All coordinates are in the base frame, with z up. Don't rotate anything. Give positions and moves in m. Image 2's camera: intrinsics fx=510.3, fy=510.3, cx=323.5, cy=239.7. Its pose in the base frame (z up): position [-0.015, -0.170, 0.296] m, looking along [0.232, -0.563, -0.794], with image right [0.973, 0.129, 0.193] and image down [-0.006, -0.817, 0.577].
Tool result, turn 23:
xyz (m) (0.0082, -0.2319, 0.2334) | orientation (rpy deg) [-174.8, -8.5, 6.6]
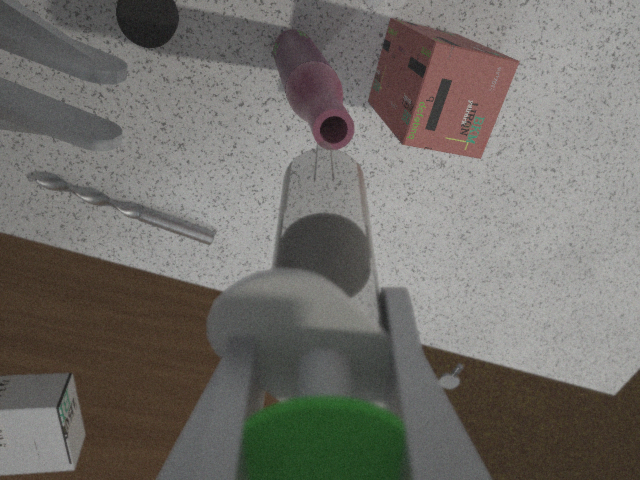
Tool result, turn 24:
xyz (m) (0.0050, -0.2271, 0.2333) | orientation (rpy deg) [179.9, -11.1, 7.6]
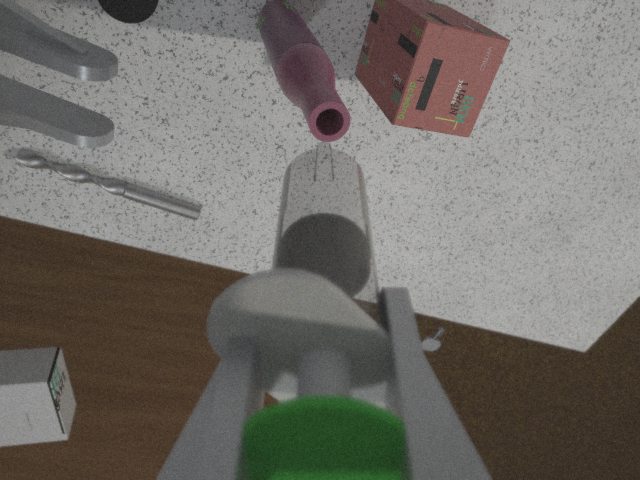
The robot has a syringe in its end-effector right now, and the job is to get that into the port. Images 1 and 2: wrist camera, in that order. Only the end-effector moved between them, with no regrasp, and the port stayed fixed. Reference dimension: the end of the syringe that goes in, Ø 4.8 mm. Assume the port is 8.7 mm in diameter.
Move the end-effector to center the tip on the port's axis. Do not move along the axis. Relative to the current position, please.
(0.0073, -0.0031, 0.0000)
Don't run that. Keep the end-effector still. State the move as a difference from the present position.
(0.0000, 0.0000, 0.0000)
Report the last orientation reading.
[179.9, -11.1, 7.6]
